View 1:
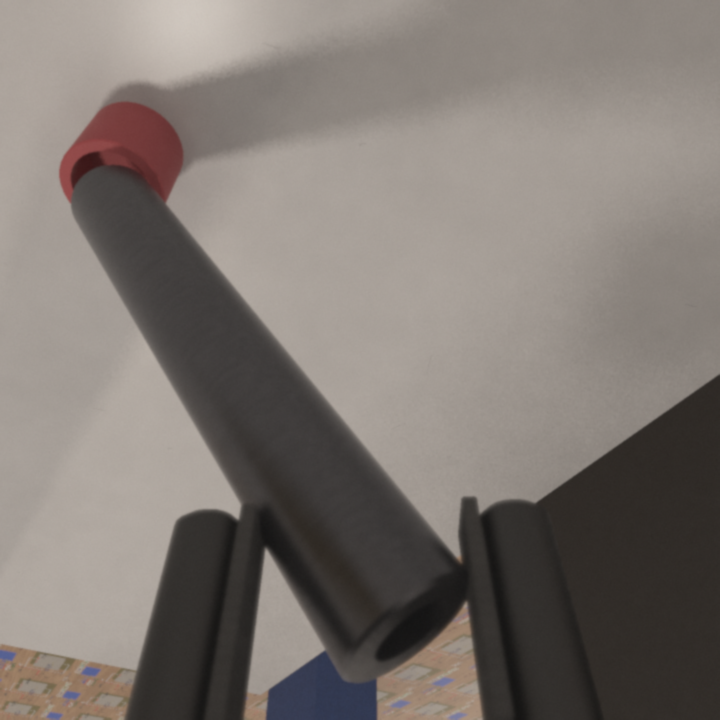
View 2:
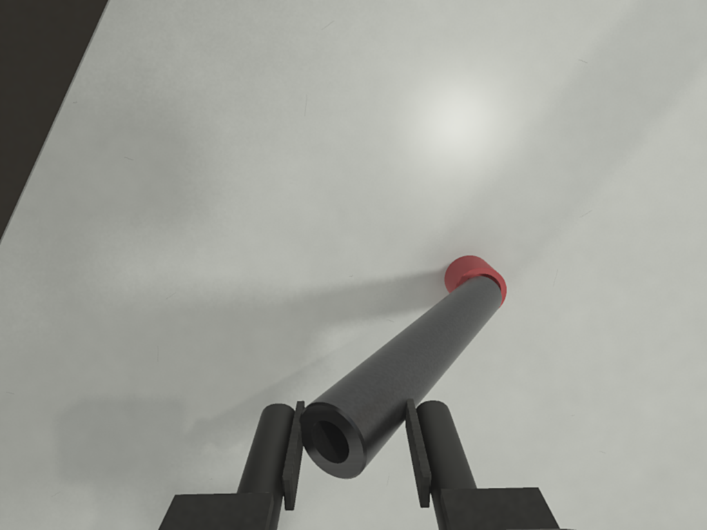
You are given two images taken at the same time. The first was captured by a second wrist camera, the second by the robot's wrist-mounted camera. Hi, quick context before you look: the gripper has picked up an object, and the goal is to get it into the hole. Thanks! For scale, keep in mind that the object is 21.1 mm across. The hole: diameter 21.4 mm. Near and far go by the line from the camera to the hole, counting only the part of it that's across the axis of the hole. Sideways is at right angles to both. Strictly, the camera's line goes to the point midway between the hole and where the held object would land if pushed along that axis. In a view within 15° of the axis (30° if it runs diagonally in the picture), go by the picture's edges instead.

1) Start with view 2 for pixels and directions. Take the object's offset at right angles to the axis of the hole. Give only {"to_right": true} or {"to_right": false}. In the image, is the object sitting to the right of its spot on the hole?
{"to_right": false}
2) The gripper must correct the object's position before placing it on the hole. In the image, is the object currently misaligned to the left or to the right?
To the left
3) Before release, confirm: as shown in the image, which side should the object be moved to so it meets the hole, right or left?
Right
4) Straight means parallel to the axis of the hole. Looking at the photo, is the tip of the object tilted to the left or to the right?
To the right.
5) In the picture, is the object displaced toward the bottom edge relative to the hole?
No
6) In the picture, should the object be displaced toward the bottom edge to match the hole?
Yes
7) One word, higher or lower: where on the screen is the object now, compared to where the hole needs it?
higher
